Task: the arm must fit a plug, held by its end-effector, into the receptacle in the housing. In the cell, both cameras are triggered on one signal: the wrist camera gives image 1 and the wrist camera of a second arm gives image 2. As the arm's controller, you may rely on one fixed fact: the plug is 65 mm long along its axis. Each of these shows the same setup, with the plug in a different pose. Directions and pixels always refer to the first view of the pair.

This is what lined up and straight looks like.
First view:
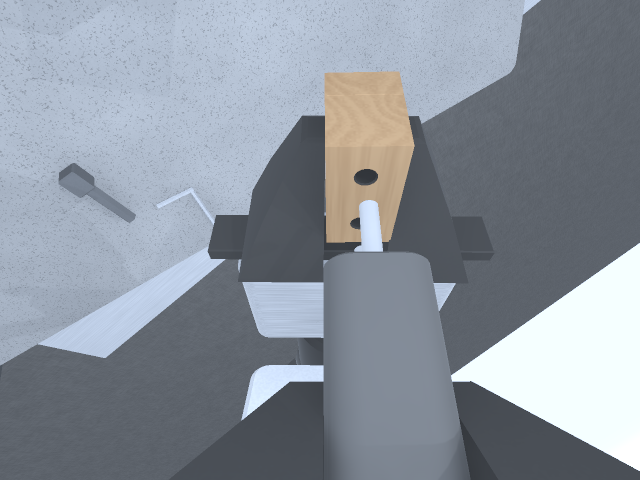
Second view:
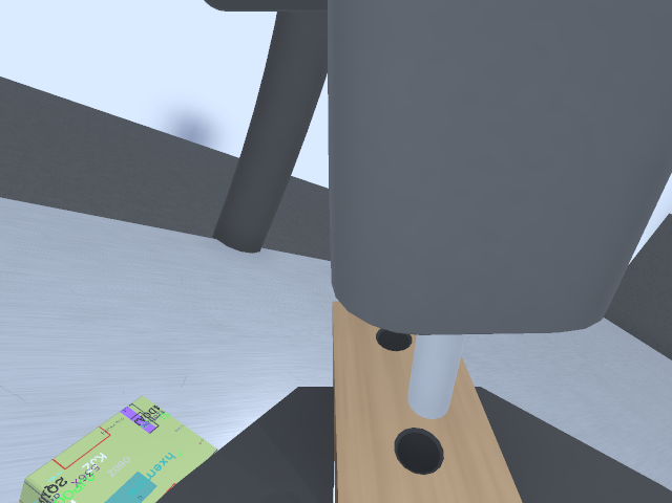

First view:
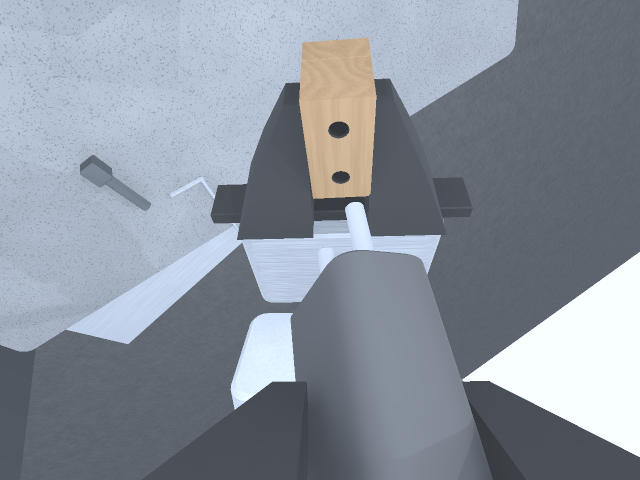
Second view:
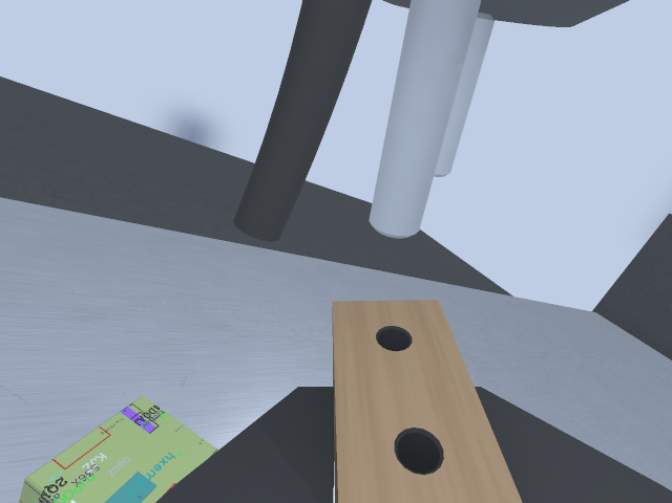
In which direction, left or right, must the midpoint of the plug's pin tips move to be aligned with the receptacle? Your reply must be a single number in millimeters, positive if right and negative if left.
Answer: +1.1
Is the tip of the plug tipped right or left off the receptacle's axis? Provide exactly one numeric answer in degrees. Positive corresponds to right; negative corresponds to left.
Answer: -7
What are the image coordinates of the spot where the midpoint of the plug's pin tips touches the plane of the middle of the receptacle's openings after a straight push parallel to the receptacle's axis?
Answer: (336, 151)

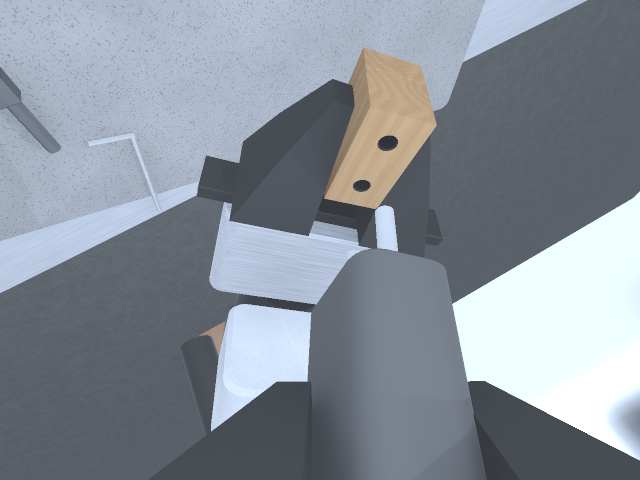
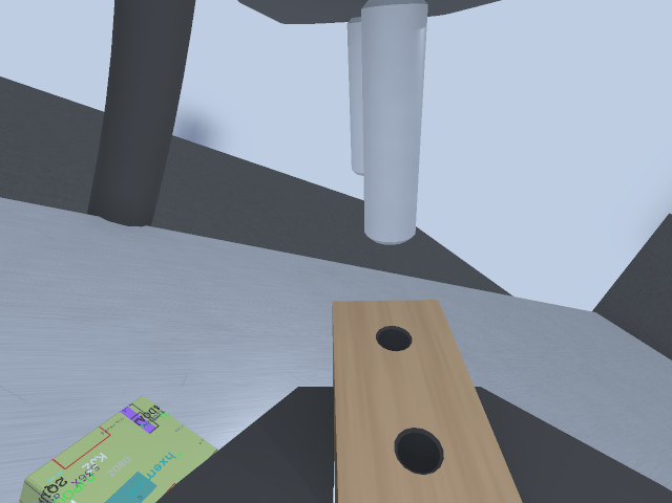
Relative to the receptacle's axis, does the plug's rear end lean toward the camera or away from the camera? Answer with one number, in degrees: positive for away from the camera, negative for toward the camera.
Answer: -3
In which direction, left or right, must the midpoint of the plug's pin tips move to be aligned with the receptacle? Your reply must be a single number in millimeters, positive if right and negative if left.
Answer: +3.5
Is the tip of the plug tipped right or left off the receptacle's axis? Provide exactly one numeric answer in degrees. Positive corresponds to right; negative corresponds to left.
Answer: +2
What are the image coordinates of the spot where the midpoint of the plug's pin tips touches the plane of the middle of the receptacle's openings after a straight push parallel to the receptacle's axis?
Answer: (361, 156)

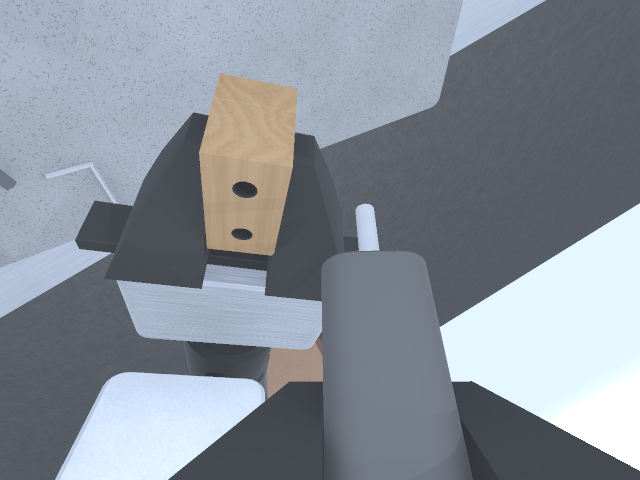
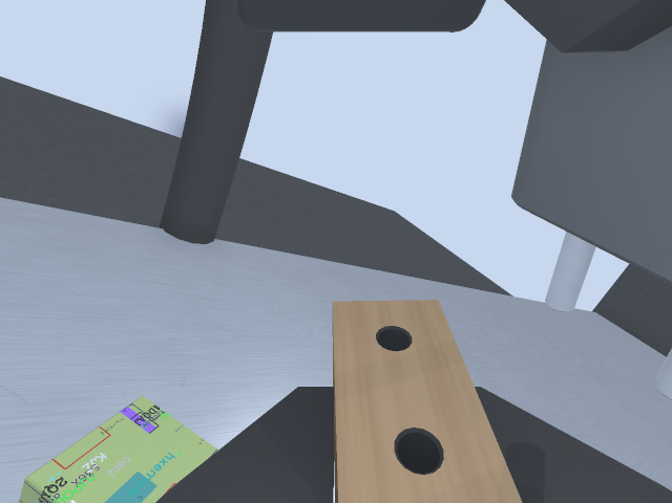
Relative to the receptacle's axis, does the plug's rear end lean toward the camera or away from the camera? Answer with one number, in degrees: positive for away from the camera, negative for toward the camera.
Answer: -3
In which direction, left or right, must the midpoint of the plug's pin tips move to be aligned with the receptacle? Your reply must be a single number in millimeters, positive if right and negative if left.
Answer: -30.5
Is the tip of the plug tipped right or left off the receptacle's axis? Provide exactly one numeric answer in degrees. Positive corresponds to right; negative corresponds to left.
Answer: -1
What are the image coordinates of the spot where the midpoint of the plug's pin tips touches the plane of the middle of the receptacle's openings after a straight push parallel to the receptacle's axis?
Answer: (360, 220)

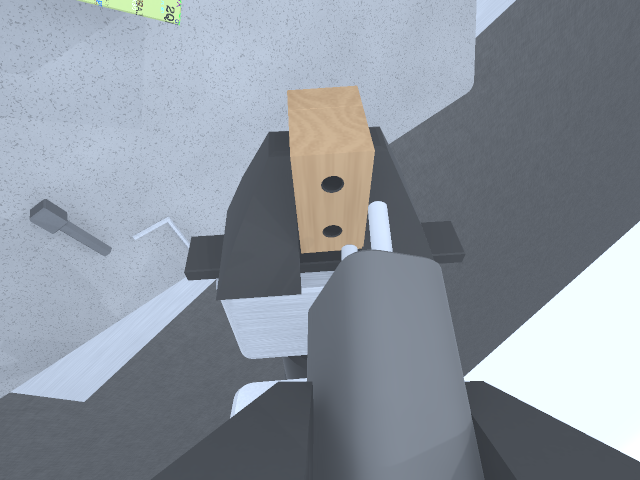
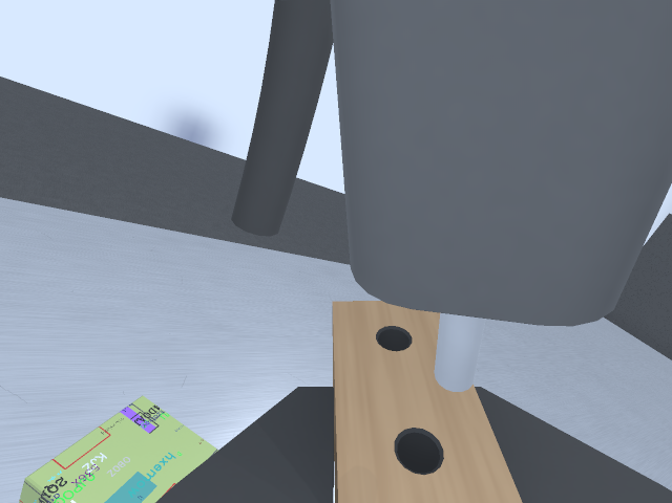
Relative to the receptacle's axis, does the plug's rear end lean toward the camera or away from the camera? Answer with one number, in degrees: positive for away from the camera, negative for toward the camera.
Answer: +3
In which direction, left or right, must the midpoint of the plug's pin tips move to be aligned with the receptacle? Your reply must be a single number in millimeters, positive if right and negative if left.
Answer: -6.8
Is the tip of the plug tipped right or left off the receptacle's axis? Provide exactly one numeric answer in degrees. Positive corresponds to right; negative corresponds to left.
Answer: +5
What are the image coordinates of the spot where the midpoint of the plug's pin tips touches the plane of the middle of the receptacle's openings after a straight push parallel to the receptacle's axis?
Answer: (356, 200)
